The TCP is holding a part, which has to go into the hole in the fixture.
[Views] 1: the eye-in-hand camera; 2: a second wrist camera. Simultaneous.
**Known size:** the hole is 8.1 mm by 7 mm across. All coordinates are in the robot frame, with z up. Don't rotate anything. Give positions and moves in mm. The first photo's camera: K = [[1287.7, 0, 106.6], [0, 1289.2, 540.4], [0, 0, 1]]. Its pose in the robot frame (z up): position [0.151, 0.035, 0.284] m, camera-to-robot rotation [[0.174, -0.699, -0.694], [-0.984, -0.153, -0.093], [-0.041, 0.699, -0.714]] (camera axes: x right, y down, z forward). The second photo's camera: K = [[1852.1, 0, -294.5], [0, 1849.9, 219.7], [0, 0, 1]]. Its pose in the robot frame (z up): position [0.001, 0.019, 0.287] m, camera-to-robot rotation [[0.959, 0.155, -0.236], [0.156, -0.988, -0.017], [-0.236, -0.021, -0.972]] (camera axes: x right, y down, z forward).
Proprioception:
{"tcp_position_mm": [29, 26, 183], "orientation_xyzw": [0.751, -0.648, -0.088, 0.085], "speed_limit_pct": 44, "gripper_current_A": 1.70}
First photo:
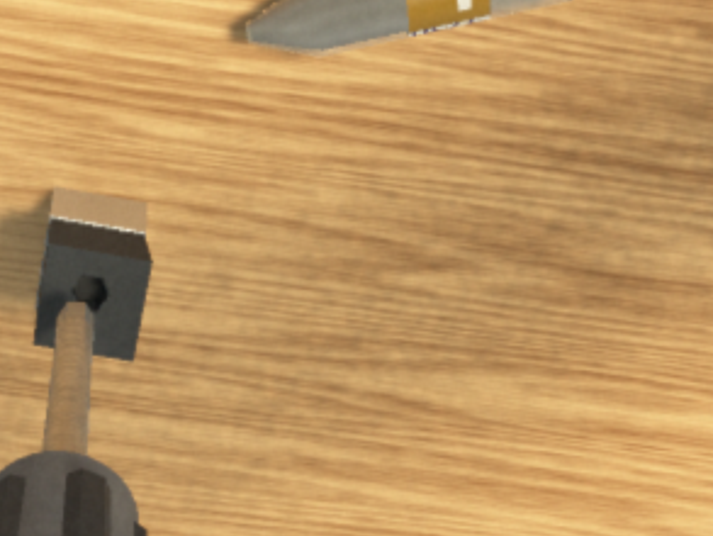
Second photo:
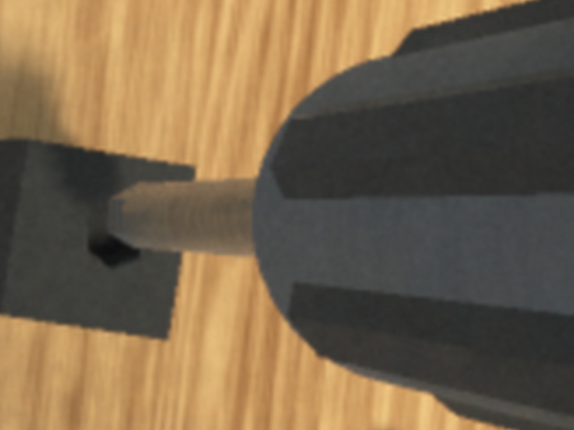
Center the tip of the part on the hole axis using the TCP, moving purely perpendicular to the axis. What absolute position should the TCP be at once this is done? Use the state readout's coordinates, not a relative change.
[31, 23, 182]
